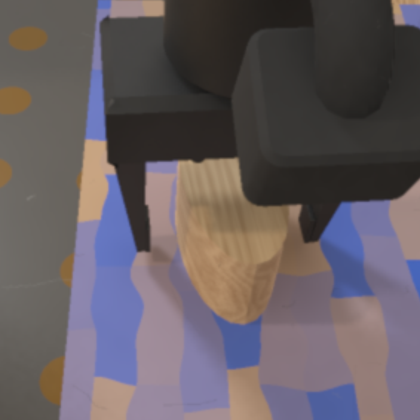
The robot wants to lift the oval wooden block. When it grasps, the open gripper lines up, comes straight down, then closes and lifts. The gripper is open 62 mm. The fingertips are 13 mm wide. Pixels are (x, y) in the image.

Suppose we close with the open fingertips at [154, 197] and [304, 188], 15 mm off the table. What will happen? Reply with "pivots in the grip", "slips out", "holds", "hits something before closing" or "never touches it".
holds
